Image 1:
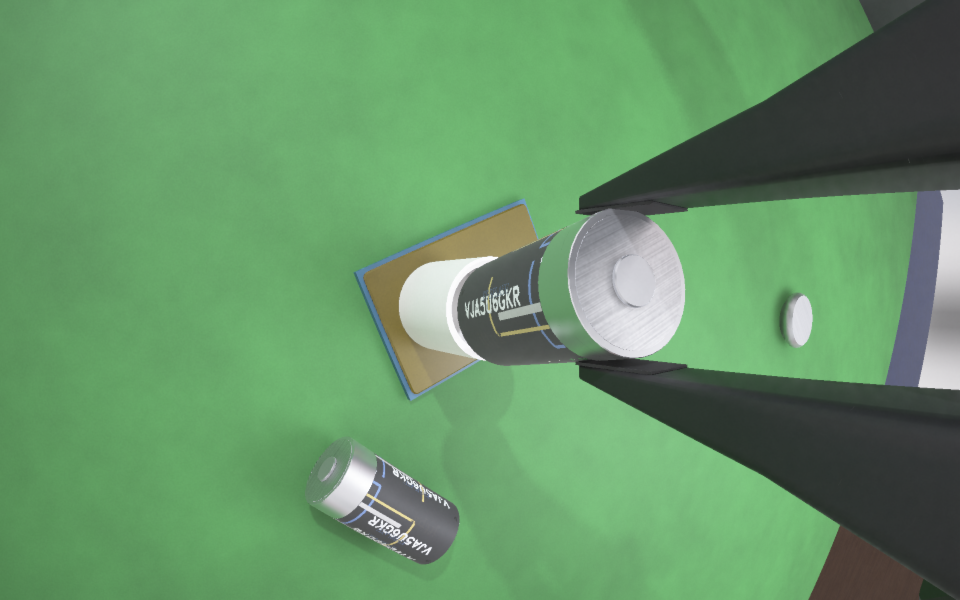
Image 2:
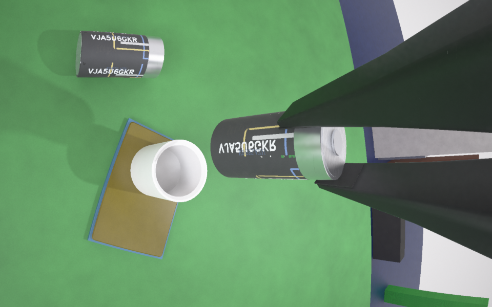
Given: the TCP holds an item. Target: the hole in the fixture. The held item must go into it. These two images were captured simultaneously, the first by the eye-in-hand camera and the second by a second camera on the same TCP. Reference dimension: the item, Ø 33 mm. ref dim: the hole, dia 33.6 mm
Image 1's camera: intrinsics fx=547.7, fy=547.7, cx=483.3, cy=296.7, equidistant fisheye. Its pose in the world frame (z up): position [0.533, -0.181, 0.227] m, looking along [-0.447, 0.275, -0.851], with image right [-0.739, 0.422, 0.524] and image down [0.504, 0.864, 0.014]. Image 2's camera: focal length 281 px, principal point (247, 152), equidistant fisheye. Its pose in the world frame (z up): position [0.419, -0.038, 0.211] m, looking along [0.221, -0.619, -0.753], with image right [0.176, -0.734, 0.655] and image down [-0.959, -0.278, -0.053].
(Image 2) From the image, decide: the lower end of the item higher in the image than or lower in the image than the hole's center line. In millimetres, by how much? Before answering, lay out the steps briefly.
Tip at (230, 148), hole at (180, 170)
Gap along the axis ≈ 36.0 mm
Pushed straight in, it lands at (197, 151)
Its miss has a component of 18.2 px up in the image
Scale that way ≈ 1.54 px/mm
Offset = 18.2 / 1.54 = 11.8 mm
=> higher, 11.8 mm
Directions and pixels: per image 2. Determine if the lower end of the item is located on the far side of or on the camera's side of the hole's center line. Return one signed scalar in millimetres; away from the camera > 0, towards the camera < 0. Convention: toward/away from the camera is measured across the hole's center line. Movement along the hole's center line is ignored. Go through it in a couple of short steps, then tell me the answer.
Image 2: tip at (230, 148), hole at (180, 170)
Image 1: tip at (506, 312), hole at (492, 308)
Let g be the gap along the axis, d the offset away from image 2's camera, and s the offset downward in image 2
s ≈ -11.8 mm
In image 2 it looks 27.7 mm out along the axis: 0.46 g + 0.89 d + 0.06 s = 27.7
In image 1 it looks 4.3 mm out along the axis: 0.54 g - 0.66 d + 0.52 s = 4.3
Solving: g = 35.8 mm, d = 13.4 mm
=> 13.4
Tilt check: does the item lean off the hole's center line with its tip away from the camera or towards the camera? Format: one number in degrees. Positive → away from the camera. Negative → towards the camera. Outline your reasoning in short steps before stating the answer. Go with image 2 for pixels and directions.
Tip at (230, 148)
50 mm back along its center line: (313, 143)
If it were straight, that would be at (301, 140)
The difference has a component of 12.8 px away from the camera
At about 1.33 px/mm, that's 12.8 / 1.33 = 9.6 mm
Its back end leans asin(9.6 / 50) = 11° that way, so its tip points towards the camera
=> -11
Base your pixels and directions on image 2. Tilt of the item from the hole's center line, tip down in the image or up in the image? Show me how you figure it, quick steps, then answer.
Tip at (230, 148)
50 mm back along its center line: (313, 143)
If it were straight, that would be at (301, 140)
The difference has a component of 3.0 px down in the image
At about 2.25 px/mm, that's 3.0 / 2.25 = 1.3 mm
Its back end leans asin(1.3 / 50) = 1° that way, so its tip points up in the image
=> up
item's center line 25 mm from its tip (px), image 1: (547, 302)
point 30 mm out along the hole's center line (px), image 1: (540, 311)
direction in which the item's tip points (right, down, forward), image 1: [-0.41, 0.13, 0.90]
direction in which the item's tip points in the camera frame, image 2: [-0.79, 0.03, 0.61]
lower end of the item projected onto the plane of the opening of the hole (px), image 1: (451, 308)
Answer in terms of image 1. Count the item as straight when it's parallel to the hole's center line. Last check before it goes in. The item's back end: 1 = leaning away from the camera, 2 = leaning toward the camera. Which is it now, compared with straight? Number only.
2
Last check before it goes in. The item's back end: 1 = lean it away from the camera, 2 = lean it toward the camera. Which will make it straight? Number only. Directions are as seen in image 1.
1
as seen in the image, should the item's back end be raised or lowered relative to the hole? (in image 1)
it should be lowered.
